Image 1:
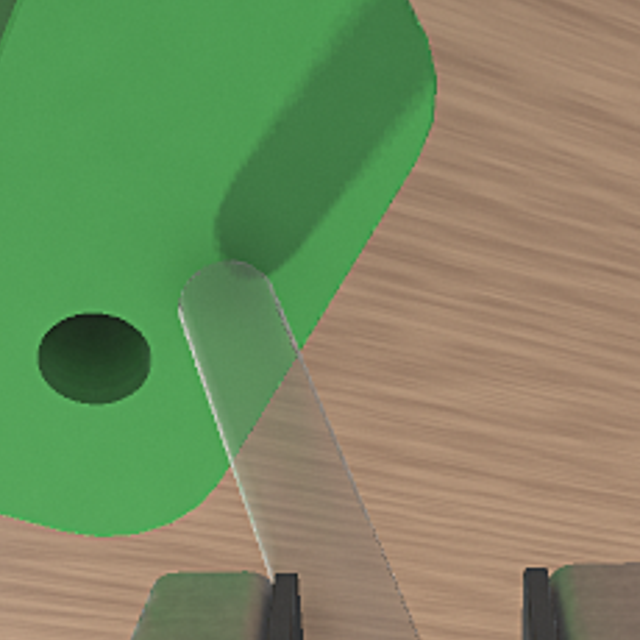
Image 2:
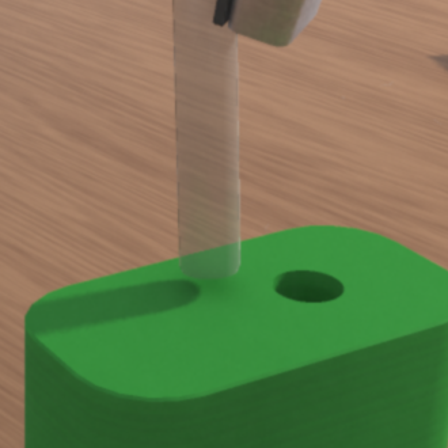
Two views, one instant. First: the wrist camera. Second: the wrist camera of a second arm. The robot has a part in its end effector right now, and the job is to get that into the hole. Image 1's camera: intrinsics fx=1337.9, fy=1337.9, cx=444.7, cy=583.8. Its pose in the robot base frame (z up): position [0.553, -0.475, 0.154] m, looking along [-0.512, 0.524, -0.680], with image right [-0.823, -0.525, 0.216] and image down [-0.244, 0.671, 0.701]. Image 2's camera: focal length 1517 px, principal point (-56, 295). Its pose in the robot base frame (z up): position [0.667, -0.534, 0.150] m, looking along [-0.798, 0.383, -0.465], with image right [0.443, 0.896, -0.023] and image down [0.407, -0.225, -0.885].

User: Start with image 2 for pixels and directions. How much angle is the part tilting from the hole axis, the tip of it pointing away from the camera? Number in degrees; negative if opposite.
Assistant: -8
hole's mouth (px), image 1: (95, 360)
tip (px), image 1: (224, 296)
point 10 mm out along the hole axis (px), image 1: (99, 431)
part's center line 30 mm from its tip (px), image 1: (324, 559)
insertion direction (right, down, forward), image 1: [-0.22, -0.70, 0.68]
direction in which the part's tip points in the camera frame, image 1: [-0.33, -0.75, 0.58]
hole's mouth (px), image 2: (307, 286)
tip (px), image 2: (209, 270)
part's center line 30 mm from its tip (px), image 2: (205, 50)
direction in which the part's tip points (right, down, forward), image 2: [0.07, 0.94, 0.32]
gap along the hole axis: 0.24 cm
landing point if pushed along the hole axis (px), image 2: (208, 285)
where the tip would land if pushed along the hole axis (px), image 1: (221, 281)
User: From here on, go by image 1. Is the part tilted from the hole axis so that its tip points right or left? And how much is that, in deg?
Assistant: left, 7°
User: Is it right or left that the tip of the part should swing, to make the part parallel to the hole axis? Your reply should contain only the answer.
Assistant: right
